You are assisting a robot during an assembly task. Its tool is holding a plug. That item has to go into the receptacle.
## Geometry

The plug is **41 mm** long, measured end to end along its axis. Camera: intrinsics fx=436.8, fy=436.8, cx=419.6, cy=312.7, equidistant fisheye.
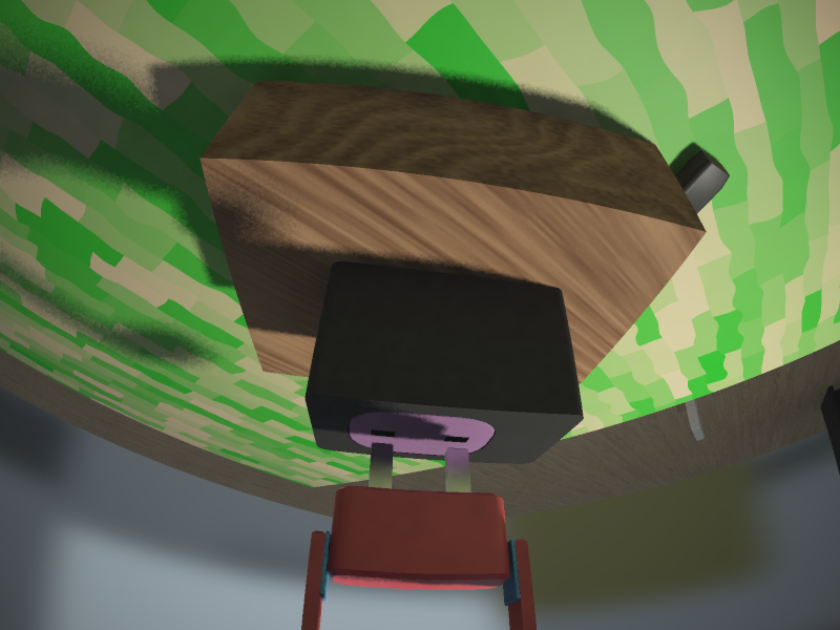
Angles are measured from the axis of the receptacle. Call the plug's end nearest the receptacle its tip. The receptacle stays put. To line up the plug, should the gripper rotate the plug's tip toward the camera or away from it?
Rotate the tip 11° toward the camera.
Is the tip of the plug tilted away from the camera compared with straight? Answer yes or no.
yes
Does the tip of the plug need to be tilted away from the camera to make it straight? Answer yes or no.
no
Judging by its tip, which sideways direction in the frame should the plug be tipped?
Right
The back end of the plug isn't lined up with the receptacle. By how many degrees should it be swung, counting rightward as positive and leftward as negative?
-2°
